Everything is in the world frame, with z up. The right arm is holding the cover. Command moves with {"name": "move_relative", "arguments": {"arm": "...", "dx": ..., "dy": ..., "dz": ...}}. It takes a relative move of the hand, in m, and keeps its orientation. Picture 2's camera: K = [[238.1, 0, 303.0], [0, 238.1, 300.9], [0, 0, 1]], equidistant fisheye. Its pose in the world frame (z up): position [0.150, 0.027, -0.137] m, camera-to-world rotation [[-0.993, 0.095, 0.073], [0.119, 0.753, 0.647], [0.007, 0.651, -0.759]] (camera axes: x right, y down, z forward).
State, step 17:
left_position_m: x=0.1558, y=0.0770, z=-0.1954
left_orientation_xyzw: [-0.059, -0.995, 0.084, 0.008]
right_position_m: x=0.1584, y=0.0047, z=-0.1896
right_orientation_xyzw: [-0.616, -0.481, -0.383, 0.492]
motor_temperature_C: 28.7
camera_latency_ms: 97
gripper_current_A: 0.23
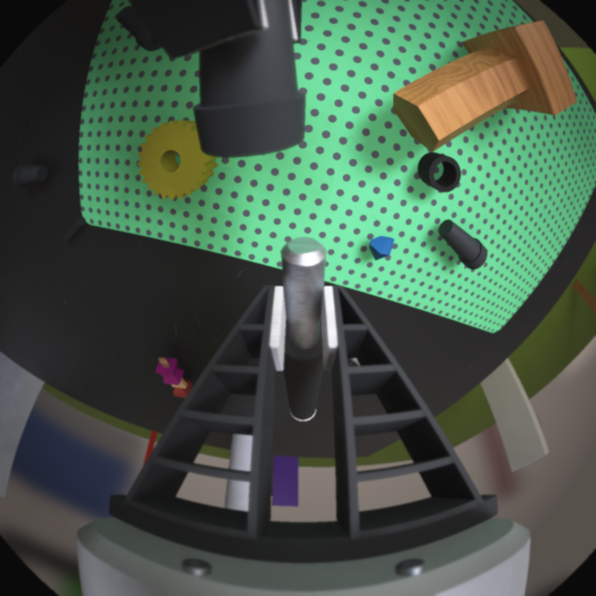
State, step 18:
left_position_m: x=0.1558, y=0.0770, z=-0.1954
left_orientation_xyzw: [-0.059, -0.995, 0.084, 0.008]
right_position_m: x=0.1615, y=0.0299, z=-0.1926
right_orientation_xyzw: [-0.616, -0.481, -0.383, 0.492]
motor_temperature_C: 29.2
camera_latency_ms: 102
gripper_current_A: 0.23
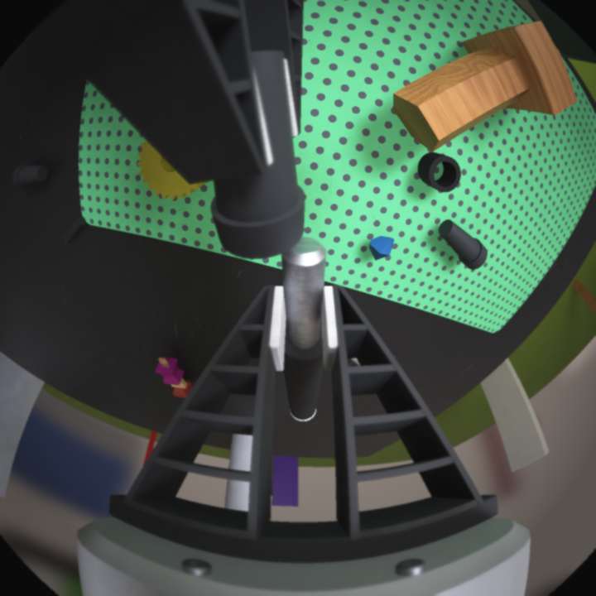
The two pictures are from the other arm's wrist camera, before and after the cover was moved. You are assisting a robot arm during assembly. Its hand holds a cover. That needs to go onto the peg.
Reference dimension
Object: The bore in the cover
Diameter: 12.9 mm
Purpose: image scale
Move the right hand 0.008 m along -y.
{"name": "move_relative", "arguments": {"arm": "right", "dx": 0.0000, "dy": -0.0080, "dz": 0.0000}}
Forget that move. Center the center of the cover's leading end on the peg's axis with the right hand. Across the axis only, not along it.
{"name": "move_relative", "arguments": {"arm": "right", "dx": -0.0118, "dy": 0.0021, "dz": 0.0053}}
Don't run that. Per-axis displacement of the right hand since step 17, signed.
x=0.0031, y=0.0252, z=-0.0030
